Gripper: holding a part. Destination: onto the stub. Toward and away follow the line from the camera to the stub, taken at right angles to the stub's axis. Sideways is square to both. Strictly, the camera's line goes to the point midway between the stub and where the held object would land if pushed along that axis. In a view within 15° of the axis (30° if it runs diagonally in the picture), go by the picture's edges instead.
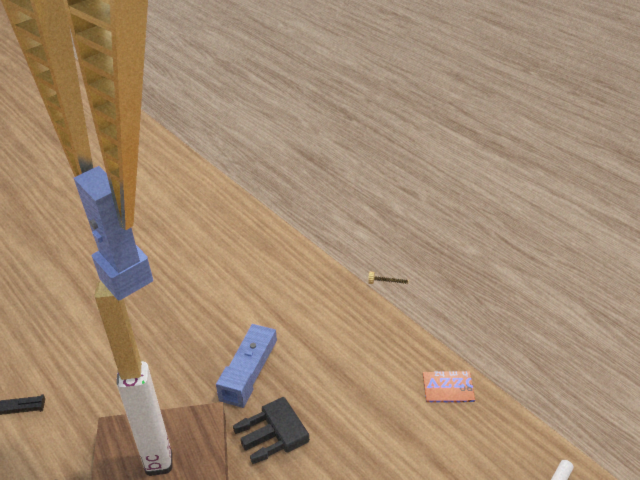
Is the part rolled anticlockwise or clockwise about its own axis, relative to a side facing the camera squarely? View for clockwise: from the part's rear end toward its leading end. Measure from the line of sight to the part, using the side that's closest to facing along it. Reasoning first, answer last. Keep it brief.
Across its leading end, its midline runs from [108, 289] to [144, 269]
Square to the camera, that would run from [106, 285] to [146, 273]
So it's rolled about 18° anticlockwise
Answer: anticlockwise
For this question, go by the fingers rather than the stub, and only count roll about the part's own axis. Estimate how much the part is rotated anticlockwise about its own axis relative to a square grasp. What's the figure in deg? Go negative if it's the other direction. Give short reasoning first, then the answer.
Across its leading end, its midline runs from [108, 289] to [144, 269]
Square in the fingers, that would run from [110, 291] to [142, 267]
So it's rolled about 9° clockwise
Answer: -9
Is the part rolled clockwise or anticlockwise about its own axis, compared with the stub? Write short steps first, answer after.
Across its leading end, its midline runs from [108, 289] to [144, 269]
Matched to the stub, that would run from [105, 281] to [146, 277]
So it's rolled about 33° anticlockwise
Answer: anticlockwise
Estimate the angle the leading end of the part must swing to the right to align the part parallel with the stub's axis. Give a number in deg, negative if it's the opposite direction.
-1
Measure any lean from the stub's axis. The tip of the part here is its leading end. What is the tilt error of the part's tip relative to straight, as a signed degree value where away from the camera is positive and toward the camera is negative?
+5°
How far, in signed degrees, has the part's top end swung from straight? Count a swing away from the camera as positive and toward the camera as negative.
-5°
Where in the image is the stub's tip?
[105, 285]
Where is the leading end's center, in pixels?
[126, 279]
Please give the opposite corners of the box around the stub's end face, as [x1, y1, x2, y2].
[96, 279, 114, 292]
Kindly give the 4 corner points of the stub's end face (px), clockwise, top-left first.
[97, 280], [114, 279], [113, 290], [96, 292]
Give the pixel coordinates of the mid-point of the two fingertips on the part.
[109, 214]
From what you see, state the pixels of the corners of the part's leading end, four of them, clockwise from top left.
[98, 278], [133, 258], [154, 280], [118, 301]
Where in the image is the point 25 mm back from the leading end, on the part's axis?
[114, 241]
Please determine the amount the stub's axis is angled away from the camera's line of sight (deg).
49°
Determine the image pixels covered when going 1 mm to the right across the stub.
2.3
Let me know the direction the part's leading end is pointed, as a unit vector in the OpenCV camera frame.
[0.01, 0.70, 0.71]
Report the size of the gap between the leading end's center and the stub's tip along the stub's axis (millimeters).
3.0 mm
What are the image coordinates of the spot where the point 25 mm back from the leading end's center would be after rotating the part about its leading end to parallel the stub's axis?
[115, 238]
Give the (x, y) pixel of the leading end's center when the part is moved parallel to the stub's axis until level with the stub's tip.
[127, 284]
